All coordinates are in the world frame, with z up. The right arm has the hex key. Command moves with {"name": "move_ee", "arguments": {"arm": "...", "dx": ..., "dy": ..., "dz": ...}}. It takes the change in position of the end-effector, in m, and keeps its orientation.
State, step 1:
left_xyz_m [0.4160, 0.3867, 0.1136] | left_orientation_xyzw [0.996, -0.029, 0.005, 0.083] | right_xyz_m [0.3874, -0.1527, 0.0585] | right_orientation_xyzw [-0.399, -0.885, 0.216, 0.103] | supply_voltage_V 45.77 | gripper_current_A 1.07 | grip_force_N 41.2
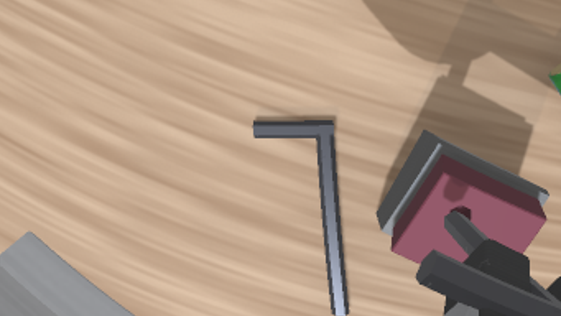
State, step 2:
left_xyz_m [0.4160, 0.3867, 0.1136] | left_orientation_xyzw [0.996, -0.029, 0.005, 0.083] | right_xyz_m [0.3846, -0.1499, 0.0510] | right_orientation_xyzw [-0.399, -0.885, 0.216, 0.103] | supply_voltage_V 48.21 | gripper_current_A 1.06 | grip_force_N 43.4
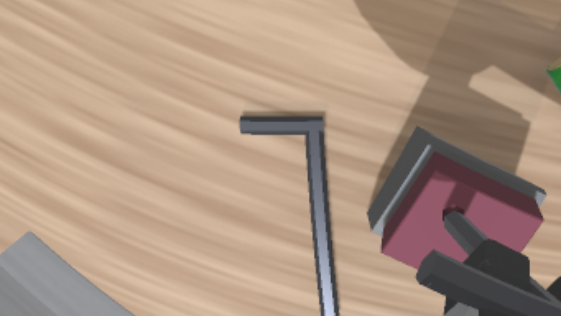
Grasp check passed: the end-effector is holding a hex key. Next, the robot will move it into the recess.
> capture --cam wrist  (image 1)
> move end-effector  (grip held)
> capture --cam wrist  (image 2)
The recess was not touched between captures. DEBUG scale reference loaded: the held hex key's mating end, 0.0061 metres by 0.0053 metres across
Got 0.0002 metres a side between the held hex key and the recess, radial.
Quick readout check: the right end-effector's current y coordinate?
-0.1499
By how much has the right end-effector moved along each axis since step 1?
[-0.0028, 0.0028, -0.0075]
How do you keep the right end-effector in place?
{"name": "move_ee", "arguments": {"arm": "right", "dx": 0.0000, "dy": 0.0000, "dz": 0.0000}}
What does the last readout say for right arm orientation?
[-0.399, -0.885, 0.216, 0.103]
